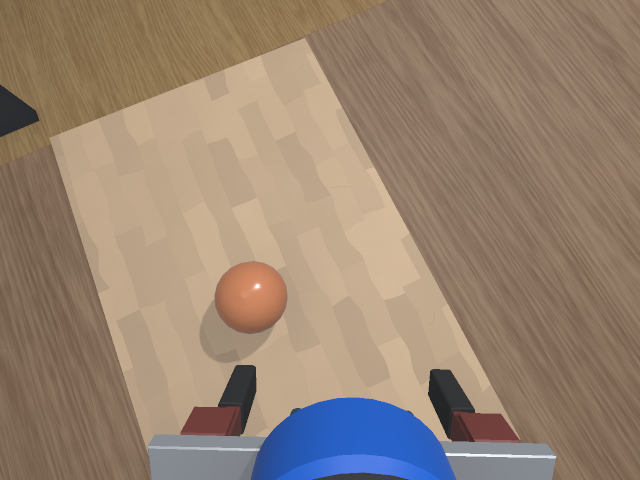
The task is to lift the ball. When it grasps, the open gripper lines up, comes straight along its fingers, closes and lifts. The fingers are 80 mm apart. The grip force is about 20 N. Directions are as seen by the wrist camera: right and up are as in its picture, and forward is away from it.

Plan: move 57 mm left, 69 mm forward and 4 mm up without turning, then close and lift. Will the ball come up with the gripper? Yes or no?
No
